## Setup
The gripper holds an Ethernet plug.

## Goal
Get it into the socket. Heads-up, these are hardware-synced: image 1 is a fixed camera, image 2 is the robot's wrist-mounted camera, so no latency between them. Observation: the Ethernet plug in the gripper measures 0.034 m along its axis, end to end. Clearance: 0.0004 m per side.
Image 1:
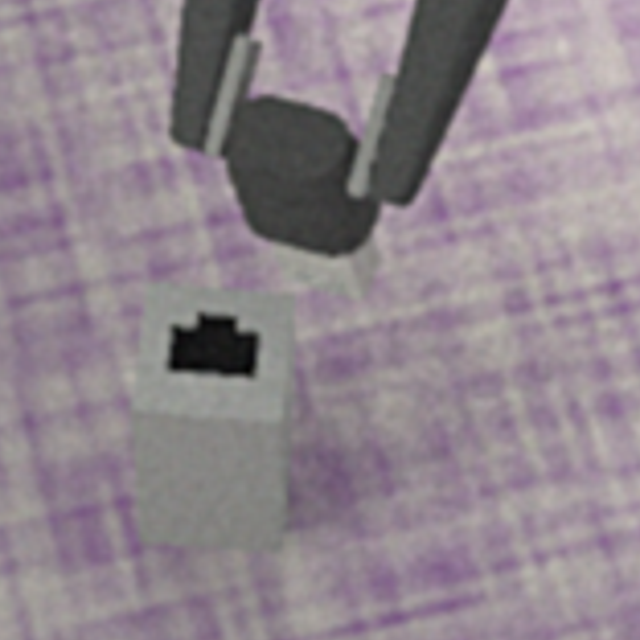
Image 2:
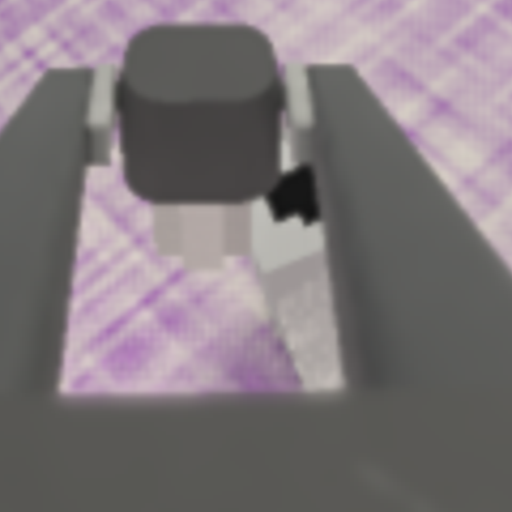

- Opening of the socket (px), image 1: (213, 351)
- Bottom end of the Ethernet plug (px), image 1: (333, 271)
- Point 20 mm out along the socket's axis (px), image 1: (211, 281)
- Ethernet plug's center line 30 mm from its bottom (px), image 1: (291, 151)
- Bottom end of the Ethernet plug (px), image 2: (202, 234)
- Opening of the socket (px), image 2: (308, 185)
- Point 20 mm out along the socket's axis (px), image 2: (284, 99)
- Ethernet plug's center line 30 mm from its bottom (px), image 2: (200, 83)
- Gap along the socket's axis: 11.1 mm
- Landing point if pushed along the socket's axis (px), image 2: (220, 276)
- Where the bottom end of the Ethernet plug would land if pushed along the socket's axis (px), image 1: (332, 310)
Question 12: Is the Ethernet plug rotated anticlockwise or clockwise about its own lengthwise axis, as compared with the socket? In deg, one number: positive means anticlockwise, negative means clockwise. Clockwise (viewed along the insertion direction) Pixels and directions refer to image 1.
-18
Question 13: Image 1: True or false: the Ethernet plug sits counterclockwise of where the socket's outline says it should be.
False.
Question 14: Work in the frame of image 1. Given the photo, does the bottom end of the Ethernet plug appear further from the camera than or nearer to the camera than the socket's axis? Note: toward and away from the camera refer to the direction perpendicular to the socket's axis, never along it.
Further
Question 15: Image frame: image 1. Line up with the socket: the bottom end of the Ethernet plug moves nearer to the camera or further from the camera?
Nearer
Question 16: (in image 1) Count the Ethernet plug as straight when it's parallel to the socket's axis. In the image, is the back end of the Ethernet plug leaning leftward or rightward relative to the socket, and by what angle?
Leftward, 11°
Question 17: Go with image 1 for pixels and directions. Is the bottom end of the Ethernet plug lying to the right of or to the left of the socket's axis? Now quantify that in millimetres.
Right, 16.2 mm
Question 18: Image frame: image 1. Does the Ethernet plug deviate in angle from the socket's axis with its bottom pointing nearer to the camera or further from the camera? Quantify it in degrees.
Nearer, 3°
